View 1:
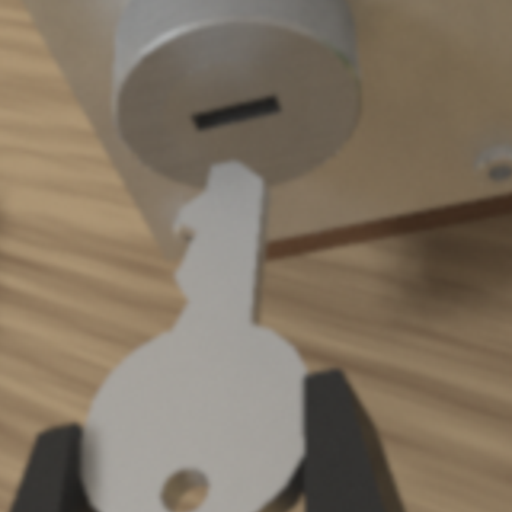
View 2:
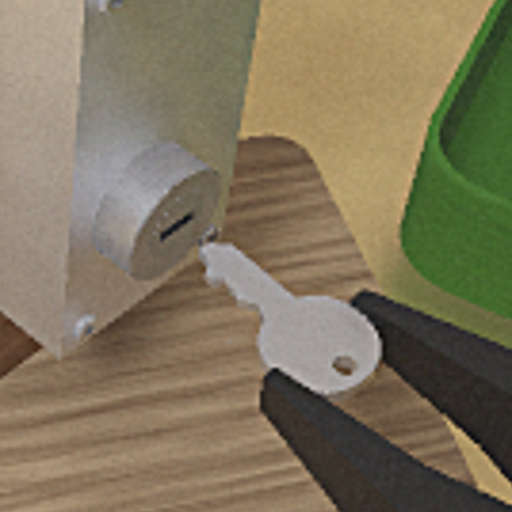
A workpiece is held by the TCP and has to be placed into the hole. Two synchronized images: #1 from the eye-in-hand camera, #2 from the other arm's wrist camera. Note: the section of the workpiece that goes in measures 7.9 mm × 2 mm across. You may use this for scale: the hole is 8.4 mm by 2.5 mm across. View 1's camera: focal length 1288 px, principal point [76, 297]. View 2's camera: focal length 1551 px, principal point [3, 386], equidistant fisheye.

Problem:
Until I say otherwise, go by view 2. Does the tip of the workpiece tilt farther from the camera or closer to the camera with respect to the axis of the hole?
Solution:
farther
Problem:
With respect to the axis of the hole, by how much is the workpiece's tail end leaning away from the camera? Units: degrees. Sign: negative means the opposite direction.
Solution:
-4
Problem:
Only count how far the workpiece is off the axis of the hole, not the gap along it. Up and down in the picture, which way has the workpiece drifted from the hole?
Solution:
Down
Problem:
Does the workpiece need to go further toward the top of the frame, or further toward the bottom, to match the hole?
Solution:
Further toward the top
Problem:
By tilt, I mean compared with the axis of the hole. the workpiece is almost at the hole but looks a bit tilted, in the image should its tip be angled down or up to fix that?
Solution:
its tip should be angled down.
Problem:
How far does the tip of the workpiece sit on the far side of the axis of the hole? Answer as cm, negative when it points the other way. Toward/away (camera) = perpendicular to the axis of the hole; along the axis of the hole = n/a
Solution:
-0.06
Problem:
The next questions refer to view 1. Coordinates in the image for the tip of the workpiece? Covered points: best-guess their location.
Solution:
[228, 170]
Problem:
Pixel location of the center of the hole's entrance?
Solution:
[235, 113]
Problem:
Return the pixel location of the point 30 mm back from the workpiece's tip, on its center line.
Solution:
[196, 457]
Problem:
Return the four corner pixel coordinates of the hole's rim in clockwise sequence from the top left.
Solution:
[189, 114], [275, 94], [282, 111], [197, 131]
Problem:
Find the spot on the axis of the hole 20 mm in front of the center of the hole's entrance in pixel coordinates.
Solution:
[240, 282]
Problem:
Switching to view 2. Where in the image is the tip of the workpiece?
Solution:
[203, 250]
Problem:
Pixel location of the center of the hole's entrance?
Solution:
[176, 226]
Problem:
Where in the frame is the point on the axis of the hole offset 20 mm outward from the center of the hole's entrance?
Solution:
[264, 290]
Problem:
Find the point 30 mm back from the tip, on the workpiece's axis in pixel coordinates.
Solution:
[327, 356]
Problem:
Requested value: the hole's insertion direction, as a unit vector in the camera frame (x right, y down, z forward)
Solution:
[-0.69, -0.58, 0.43]
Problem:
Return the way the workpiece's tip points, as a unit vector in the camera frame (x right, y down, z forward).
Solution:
[-0.61, -0.62, 0.49]
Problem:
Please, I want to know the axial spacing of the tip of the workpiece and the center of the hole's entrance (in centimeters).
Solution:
0.70 cm
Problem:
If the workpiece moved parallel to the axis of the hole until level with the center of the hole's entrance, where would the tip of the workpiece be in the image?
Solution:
[173, 228]
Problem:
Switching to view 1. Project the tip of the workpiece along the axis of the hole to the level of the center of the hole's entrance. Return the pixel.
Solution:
[227, 114]
